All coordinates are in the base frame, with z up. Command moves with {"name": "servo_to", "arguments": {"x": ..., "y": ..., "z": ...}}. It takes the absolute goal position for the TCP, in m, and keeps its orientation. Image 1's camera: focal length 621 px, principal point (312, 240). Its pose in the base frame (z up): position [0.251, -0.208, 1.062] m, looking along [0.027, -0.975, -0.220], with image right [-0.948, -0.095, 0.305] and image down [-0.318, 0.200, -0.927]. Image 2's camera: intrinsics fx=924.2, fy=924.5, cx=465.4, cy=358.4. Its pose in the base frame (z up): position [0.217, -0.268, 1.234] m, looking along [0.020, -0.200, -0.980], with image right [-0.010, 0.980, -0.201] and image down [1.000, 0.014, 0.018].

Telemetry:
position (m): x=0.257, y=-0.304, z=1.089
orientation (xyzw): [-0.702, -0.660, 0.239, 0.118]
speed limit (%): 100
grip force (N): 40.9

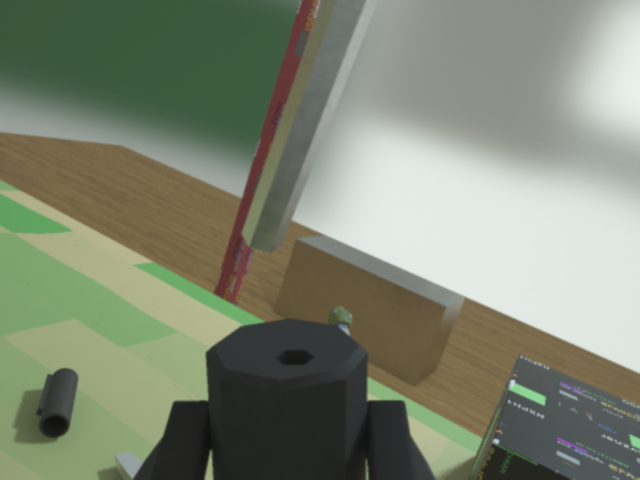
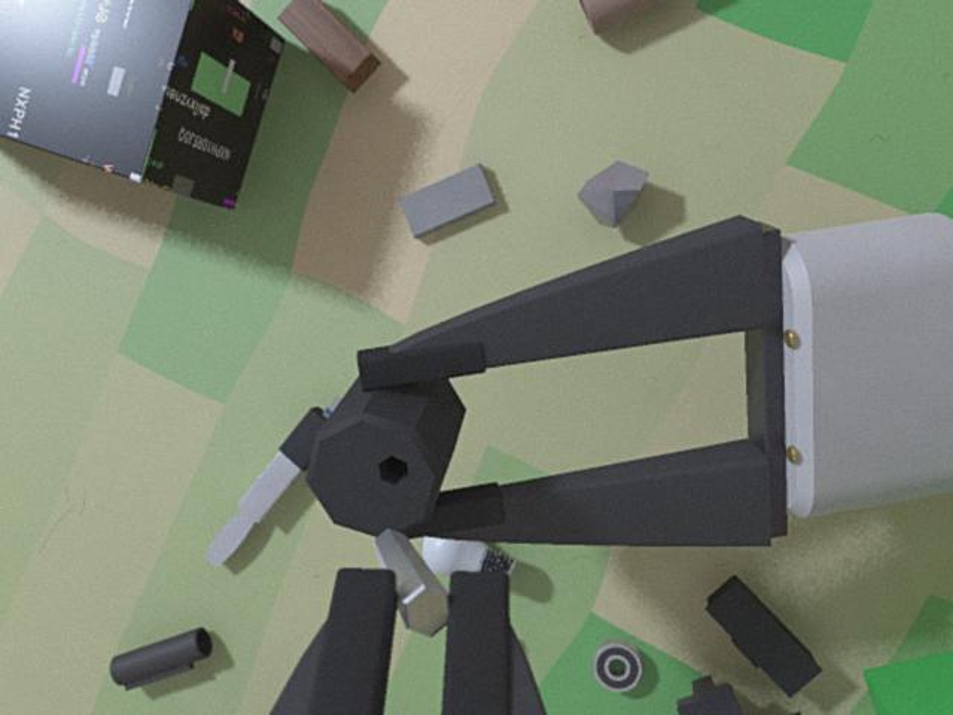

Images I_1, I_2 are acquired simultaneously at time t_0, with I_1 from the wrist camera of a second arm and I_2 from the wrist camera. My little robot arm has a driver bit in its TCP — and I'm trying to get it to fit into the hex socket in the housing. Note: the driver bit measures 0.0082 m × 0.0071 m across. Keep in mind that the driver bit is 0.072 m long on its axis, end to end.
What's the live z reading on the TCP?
1.089 m
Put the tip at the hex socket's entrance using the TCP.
{"name": "servo_to", "arguments": {"x": 0.243, "y": -0.310, "z": 1.066}}
